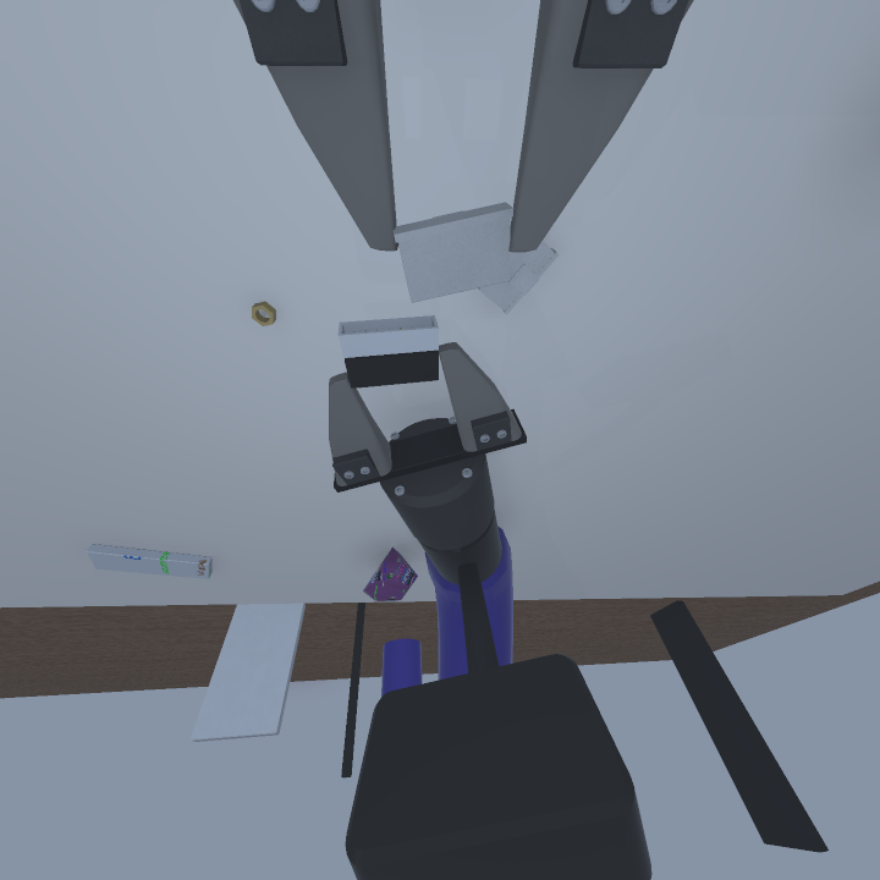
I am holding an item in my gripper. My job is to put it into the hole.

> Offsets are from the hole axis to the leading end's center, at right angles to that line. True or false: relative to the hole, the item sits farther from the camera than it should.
False

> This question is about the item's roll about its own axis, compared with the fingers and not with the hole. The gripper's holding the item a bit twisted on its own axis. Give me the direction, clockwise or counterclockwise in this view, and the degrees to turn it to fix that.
Clockwise, 11°

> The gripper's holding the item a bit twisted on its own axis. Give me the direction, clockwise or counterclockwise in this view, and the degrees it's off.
Counterclockwise, 11°

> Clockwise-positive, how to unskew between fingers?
+11°

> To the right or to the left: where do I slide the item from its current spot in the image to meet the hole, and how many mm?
To the left, 24.6 mm

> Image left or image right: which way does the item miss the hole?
Image right

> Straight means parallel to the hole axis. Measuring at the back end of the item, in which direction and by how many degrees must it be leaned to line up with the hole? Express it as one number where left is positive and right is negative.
-8°
